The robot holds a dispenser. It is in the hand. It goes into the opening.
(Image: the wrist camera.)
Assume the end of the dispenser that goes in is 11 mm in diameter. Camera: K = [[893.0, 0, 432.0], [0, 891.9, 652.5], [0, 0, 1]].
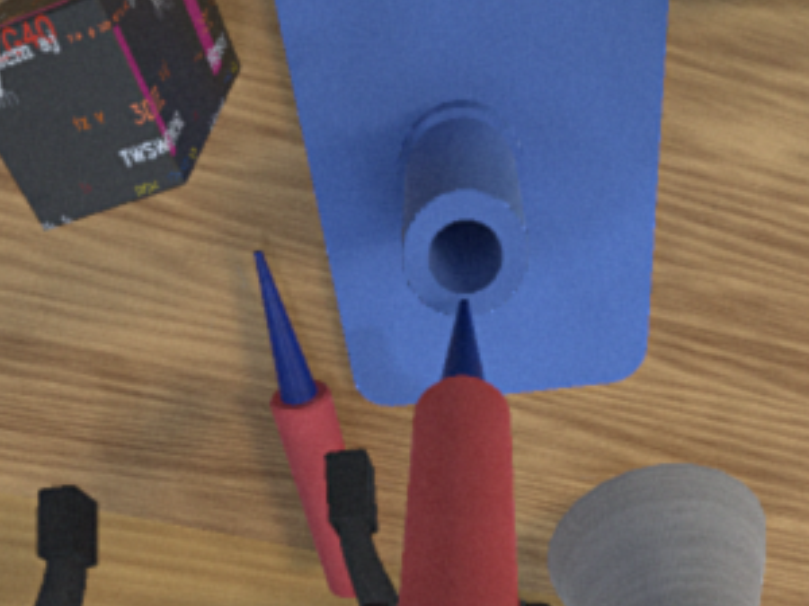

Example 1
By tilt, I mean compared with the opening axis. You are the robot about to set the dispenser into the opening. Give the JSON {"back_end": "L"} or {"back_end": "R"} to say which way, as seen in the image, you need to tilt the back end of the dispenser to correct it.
{"back_end": "R"}

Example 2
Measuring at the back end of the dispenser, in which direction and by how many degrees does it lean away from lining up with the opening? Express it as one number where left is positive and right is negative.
+2°

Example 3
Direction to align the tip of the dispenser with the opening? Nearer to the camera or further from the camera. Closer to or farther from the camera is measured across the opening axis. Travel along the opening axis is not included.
Nearer

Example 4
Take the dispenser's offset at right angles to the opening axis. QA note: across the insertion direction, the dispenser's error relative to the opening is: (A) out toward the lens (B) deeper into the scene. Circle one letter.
B

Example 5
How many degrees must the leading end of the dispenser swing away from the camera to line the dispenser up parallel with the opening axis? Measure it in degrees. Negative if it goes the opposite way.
1

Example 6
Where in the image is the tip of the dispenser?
(464,303)

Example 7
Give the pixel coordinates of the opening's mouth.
(465,257)

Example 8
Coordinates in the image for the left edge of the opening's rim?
(427,260)

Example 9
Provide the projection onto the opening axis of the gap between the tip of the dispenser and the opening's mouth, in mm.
1.0 mm

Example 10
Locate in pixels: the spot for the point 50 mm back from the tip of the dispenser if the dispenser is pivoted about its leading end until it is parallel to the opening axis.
(470,438)

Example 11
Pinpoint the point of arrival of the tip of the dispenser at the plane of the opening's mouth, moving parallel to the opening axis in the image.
(463,301)
